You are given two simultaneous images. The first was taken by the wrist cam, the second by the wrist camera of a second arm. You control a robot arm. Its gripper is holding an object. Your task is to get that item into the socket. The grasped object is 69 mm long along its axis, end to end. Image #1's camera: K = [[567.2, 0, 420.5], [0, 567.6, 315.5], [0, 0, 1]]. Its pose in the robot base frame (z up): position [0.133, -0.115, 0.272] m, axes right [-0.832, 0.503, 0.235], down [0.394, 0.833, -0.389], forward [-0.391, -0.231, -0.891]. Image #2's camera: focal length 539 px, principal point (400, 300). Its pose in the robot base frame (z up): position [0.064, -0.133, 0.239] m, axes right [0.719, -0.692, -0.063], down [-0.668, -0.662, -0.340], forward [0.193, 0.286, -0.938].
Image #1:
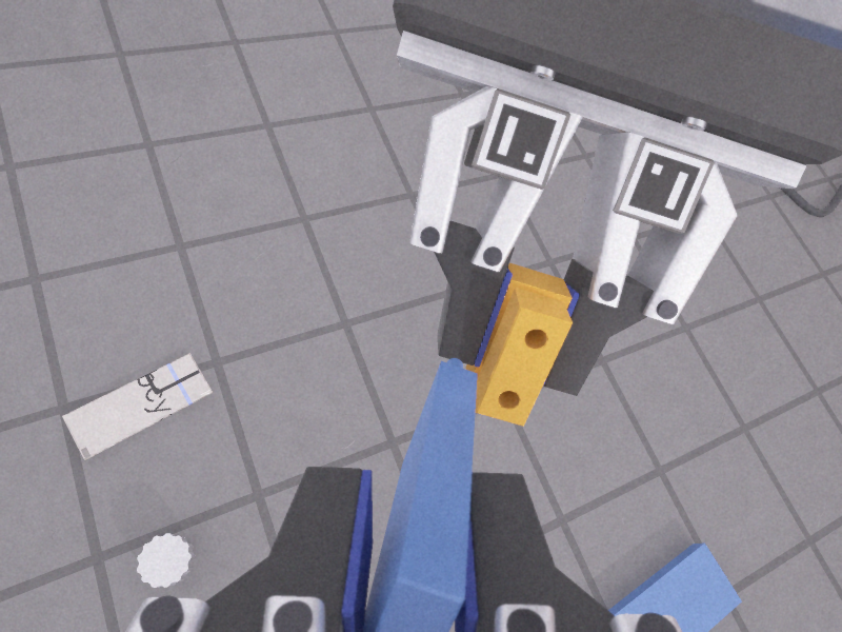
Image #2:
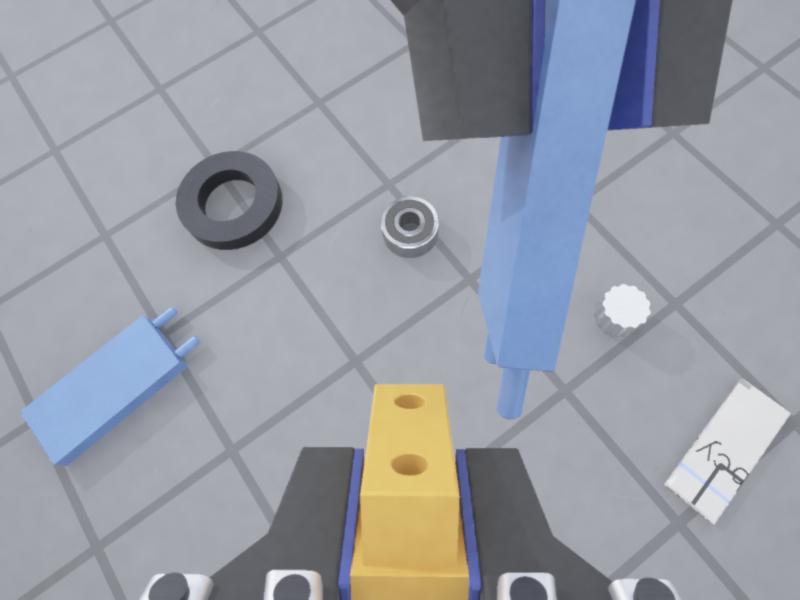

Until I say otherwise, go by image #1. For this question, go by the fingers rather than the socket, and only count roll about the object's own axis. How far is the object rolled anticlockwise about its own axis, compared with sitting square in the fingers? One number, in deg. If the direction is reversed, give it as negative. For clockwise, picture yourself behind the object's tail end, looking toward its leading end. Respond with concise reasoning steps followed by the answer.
Across its leading end, its midline runs from (434, 393) to (450, 398)
Square in the fingers, that would run from (434, 395) to (450, 396)
So it's rolled about 16° clockwise
So: -16
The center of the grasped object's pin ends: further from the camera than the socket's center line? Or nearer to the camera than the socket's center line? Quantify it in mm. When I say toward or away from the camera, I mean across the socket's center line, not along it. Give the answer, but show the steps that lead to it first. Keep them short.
Image #1: leading end at (442, 395), socket at (521, 370)
Image #2: leading end at (500, 385), socket at (409, 428)
Let g be the gap along the axis, d the offset away from image #1's camera, and s the offset to the right in image #1
s ≈ -18.8 mm
In image #1 it looks 2.5 mm out along the axis: 0.52 g + 0.84 d + 0.11 s = 2.5
In image #2 it looks 7.3 mm out along the axis: 0.85 g + 0.49 d - 0.21 s = 7.3
Solving: g = 1.3 mm, d = 4.7 mm
So: Further, 4.7 mm
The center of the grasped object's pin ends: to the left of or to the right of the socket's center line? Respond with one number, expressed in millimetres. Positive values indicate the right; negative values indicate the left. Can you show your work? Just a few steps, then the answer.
Leading end at (442, 395), socket at (521, 370)
Gap along the axis ≈ 1.4 mm
Pushed straight in, it lands at (442, 392)
Its miss has a component of 80.7 px to the left
Scale that way ≈ 4.28 px/mm
Offset = 80.7 / 4.28 = 18.9 mm
So: -18.9
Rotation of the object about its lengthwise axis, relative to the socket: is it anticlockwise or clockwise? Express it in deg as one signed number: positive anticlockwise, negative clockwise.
-1
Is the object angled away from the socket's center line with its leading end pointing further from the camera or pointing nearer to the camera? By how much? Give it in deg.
Further, 6 deg
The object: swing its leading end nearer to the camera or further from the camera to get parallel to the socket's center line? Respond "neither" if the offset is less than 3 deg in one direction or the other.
Nearer
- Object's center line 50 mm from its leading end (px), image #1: (416, 551)
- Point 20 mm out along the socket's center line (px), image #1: (532, 422)
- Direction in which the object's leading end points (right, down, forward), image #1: [0.12, -0.35, 0.93]
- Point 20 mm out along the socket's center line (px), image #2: (409, 304)
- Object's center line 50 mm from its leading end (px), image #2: (556, 67)
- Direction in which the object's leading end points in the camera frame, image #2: [-0.08, 0.92, 0.38]
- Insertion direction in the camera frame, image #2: [0.00, 0.95, 0.32]
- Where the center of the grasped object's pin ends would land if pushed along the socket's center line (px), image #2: (500, 392)
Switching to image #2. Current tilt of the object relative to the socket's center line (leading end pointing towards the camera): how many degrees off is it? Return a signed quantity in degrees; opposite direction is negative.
-3
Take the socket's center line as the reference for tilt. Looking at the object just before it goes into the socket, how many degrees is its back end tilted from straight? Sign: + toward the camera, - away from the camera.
+3°
